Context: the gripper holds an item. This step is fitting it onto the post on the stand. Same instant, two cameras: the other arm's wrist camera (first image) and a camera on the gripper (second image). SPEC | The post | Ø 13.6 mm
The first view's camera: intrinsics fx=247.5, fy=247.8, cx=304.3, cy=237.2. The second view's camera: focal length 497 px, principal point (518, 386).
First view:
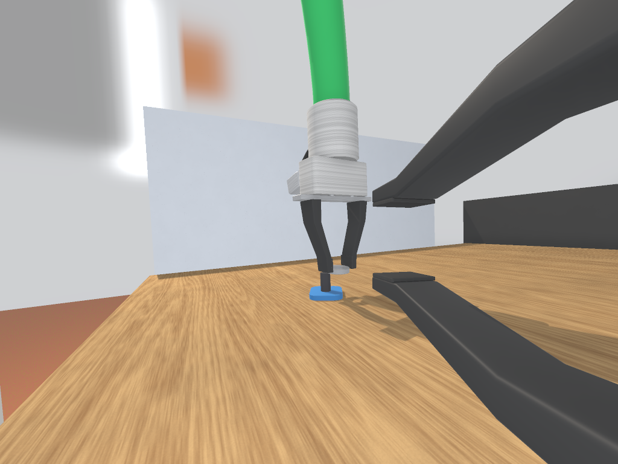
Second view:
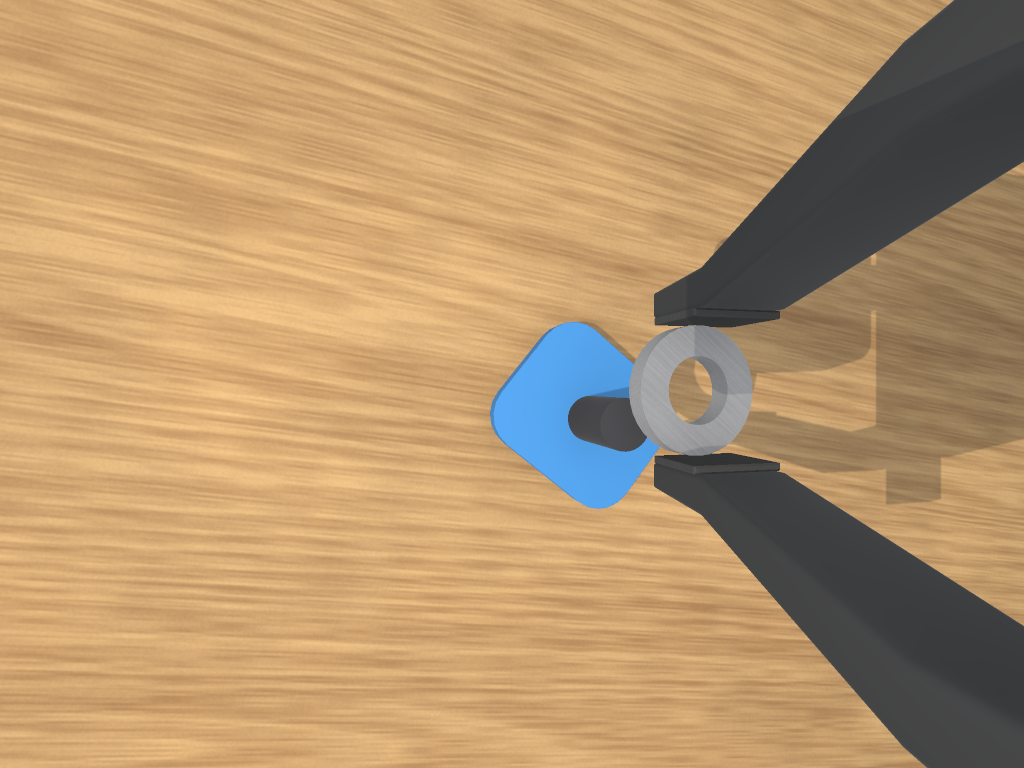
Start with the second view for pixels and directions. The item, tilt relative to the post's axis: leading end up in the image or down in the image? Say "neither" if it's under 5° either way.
neither

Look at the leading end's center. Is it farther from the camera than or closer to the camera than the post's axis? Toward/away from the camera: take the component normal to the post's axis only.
Farther

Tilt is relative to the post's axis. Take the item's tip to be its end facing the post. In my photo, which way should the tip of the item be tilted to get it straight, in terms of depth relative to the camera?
Away from the camera
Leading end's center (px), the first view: (337, 271)
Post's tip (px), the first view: (325, 272)
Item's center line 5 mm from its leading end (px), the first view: (337, 267)
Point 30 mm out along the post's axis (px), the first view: (324, 250)
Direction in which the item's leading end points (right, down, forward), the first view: [0.01, 1.00, 0.10]
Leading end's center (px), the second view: (684, 390)
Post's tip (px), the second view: (625, 424)
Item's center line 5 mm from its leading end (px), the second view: (696, 390)
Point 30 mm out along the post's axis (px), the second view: (694, 436)
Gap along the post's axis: 2.2 mm
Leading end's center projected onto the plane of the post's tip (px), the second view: (679, 390)
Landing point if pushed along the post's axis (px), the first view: (337, 273)

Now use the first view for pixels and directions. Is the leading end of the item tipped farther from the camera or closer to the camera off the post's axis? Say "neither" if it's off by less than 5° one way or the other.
neither
